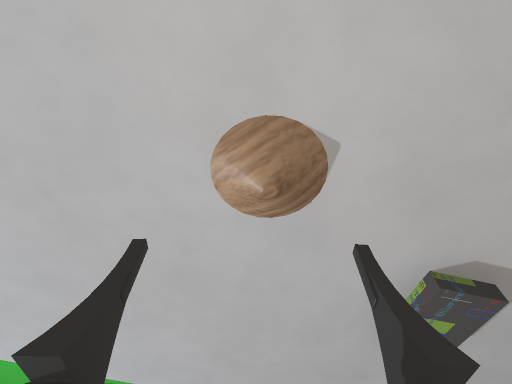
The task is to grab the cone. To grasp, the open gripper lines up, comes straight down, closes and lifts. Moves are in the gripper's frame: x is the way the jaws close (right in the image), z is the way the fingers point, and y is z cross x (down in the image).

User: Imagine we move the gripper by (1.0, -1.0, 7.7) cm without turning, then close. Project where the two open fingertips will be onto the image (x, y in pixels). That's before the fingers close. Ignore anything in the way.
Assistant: (201, 136) and (339, 140)

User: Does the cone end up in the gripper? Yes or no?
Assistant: No
